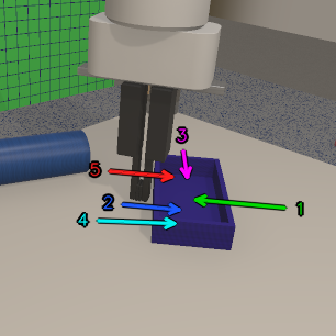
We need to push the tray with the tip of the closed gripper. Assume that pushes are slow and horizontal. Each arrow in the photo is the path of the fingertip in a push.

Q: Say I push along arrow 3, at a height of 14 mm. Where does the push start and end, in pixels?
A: From (183, 151) to (187, 177)

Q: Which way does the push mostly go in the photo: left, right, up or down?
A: down

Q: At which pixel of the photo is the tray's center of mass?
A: (188, 199)

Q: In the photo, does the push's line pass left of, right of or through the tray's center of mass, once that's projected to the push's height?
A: Through it

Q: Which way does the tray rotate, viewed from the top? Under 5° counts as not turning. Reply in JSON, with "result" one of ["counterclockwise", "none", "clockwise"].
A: {"result": "none"}
